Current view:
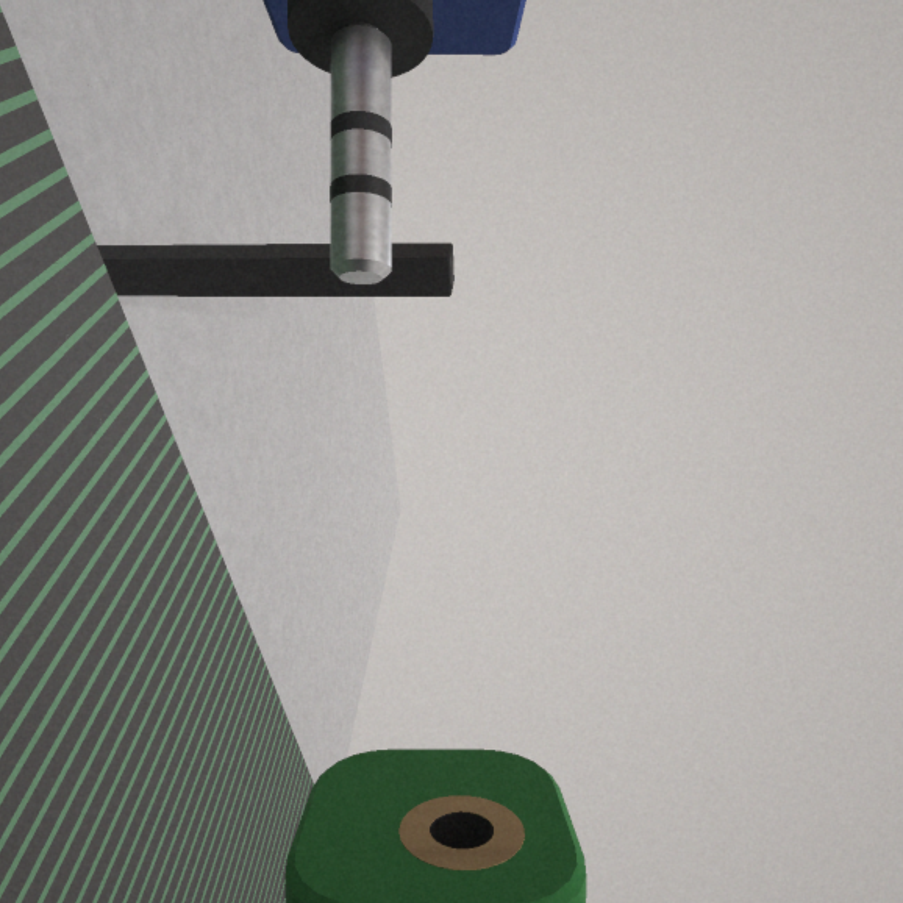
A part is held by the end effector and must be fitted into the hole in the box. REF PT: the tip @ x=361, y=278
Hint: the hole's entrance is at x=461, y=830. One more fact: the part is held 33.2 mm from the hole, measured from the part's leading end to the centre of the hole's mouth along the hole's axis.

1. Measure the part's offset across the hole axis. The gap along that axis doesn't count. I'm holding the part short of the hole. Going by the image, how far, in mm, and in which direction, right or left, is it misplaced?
5.9 mm, left
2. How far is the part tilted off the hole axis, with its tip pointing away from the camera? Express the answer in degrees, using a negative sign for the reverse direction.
-3.8
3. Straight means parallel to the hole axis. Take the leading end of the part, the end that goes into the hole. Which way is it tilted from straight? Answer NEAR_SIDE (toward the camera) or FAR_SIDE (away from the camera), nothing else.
NEAR_SIDE
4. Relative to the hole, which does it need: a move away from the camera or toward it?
away
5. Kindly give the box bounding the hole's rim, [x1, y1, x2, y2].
[429, 812, 494, 849]
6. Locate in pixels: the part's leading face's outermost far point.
x=362, y=284
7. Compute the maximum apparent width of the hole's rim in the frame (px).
64 px
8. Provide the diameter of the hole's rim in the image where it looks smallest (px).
38 px
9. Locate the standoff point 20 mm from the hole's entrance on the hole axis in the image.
x=462, y=505
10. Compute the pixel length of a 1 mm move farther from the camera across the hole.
9.6
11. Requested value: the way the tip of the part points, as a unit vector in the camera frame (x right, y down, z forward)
[0.00, 1.00, -0.02]
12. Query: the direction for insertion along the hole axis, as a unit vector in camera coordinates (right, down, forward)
[0.00, 1.00, 0.05]
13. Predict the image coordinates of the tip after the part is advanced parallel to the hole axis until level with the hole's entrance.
x=363, y=842
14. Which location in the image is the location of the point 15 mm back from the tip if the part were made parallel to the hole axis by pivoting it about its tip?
x=359, y=8
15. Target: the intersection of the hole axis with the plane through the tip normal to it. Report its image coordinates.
x=462, y=283
